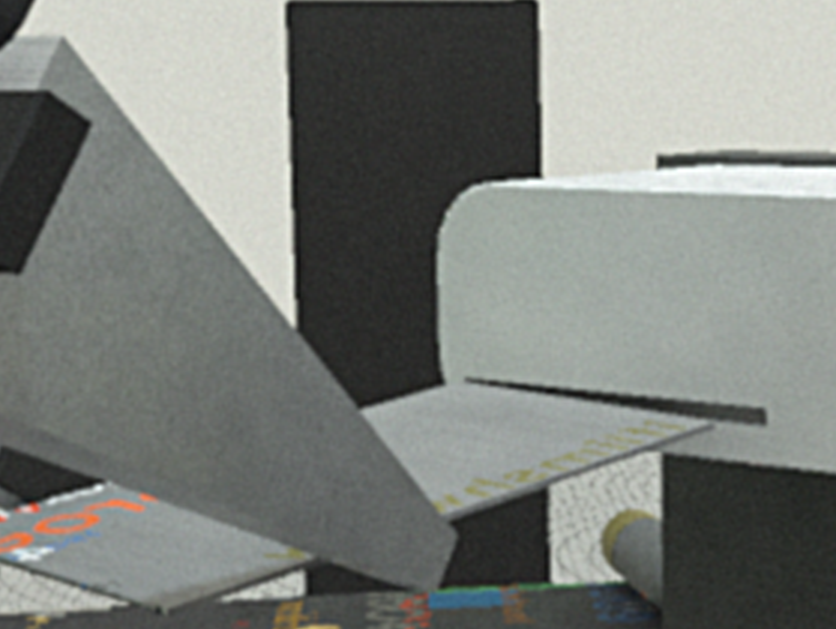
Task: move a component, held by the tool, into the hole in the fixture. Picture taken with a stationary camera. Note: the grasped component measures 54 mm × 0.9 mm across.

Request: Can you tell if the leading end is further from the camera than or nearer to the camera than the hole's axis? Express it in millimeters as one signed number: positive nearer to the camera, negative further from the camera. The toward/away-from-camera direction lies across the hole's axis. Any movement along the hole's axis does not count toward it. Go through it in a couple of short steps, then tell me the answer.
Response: Leading end at (581, 402), hole at (608, 401)
Gap along the axis ≈ 4.0 mm
Pushed straight in, it lands at (599, 399)
Its miss has a component of 8.3 px further from the camera
Scale that way ≈ 5.29 px/mm
Offset = 8.3 / 5.29 = 1.6 mm
Final answer: -1.6

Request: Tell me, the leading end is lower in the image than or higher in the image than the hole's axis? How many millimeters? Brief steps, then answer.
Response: Leading end at (581, 402), hole at (608, 401)
Gap along the axis ≈ 4.0 mm
Pushed straight in, it lands at (599, 399)
Its miss has a component of 4.0 px toward the top of the picture
Scale that way ≈ 6.87 px/mm
Offset = 4.0 / 6.87 = 0.6 mm
Final answer: Higher, 0.6 mm

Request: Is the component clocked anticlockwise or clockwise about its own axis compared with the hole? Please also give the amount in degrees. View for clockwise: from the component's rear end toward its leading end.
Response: 0°

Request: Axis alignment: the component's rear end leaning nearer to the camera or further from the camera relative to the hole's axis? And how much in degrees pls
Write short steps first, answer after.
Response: If it were straight, the component would be seen about 40° from end-on
It's seen about 50° from end-on
Its rear end leans 50 - 40 = 10° further from the camera, so its leading end points nearer to the camera
Final answer: Further, 10°

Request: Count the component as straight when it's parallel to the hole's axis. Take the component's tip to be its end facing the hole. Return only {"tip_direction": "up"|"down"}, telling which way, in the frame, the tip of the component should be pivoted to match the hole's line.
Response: {"tip_direction": "down"}

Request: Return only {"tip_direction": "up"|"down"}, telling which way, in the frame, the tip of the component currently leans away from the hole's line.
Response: {"tip_direction": "up"}

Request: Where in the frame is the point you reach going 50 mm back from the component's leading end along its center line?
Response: (294, 492)

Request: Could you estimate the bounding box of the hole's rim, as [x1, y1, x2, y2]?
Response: [465, 377, 766, 427]

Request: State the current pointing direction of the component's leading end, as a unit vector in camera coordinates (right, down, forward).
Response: [0.68, -0.20, 0.71]
